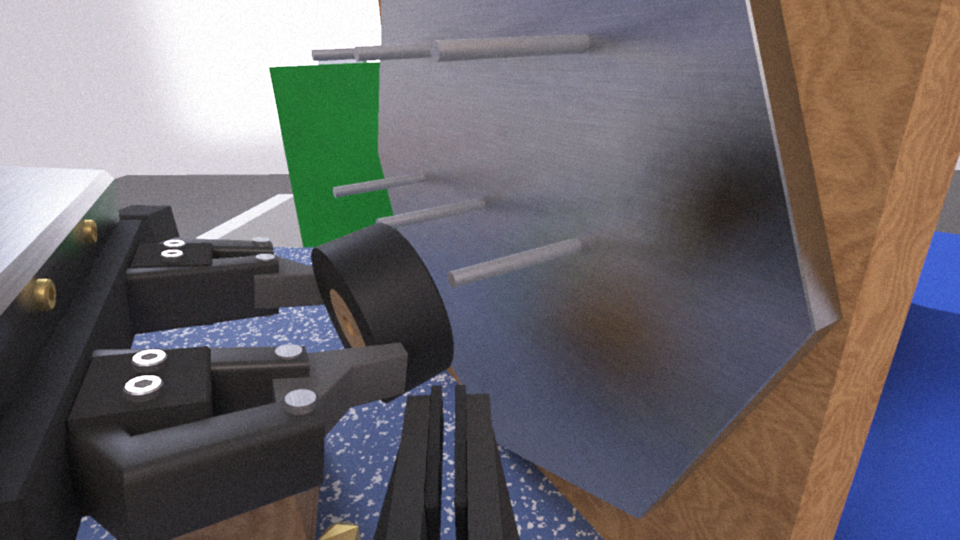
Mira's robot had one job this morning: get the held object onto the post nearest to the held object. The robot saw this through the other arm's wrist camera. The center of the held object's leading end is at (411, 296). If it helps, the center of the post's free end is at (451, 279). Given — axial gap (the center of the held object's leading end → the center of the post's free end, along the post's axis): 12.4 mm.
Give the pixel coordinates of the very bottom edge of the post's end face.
(453, 288)

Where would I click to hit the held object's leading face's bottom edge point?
(444, 368)

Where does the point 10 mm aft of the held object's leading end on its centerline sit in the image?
(375, 313)

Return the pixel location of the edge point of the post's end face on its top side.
(449, 271)

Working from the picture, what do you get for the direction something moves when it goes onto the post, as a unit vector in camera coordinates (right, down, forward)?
[0.86, -0.23, 0.45]

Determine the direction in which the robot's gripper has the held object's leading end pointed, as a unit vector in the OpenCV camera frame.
[0.81, -0.39, 0.44]

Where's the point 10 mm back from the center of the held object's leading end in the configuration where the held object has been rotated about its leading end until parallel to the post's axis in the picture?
(373, 307)

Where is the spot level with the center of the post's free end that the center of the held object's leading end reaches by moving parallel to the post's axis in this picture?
(455, 284)

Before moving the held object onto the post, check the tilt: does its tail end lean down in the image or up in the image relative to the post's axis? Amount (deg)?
9° down

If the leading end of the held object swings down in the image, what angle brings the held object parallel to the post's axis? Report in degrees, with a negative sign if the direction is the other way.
+9

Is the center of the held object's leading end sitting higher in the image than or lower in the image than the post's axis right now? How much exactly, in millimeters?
1.4 mm lower

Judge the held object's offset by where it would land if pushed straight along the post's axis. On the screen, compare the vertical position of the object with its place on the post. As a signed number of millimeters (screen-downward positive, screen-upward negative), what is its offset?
+1.4 mm

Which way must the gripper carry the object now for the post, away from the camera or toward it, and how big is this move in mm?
Away from the camera, 1.5 mm.
